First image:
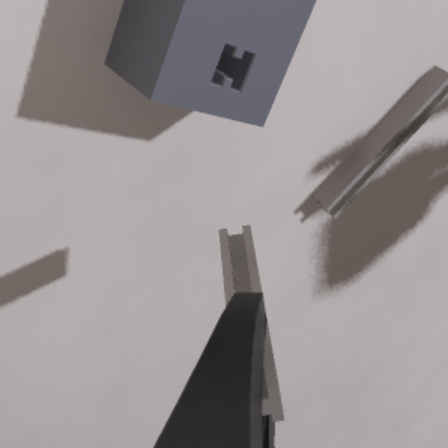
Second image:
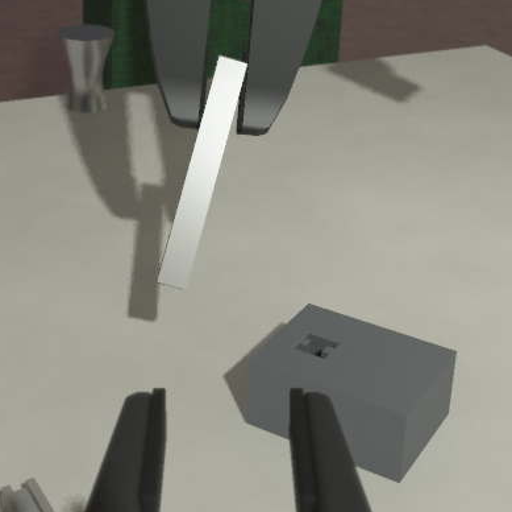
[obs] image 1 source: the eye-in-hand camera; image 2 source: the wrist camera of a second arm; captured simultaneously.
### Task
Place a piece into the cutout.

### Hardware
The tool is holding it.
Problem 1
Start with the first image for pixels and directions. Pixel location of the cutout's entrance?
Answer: (233, 69)

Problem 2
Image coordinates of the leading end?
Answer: (237, 240)

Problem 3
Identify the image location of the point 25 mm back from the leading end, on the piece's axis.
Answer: (243, 287)

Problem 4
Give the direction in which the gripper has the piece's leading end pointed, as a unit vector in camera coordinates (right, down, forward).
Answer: [-0.19, -0.55, 0.82]

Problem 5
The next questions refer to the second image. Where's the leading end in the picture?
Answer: (170, 286)

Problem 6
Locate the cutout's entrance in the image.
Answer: (316, 344)

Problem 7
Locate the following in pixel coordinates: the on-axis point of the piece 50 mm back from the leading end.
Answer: (214, 126)

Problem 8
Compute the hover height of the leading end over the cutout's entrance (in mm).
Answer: 12.0 mm

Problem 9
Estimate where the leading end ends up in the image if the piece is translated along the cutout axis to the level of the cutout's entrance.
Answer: (170, 321)

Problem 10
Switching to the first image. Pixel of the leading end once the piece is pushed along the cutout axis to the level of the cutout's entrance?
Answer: (212, 219)

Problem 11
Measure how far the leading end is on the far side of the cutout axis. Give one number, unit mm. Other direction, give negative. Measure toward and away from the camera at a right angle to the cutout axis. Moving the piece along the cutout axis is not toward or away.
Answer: 27.3

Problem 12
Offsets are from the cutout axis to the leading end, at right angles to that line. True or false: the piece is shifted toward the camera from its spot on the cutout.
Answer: False

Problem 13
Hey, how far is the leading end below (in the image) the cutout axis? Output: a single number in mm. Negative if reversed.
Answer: 35.3

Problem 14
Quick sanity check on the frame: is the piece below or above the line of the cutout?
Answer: Below

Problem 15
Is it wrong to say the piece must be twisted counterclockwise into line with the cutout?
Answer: Yes

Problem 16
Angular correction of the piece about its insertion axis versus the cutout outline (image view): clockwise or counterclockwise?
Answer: clockwise

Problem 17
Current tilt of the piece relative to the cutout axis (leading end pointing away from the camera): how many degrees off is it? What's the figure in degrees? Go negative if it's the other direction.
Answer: 31

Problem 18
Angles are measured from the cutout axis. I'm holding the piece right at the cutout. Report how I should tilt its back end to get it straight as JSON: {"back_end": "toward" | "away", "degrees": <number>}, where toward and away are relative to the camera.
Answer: {"back_end": "away", "degrees": 31}

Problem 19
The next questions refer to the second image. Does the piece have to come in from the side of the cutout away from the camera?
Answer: Yes

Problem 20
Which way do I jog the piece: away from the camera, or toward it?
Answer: toward
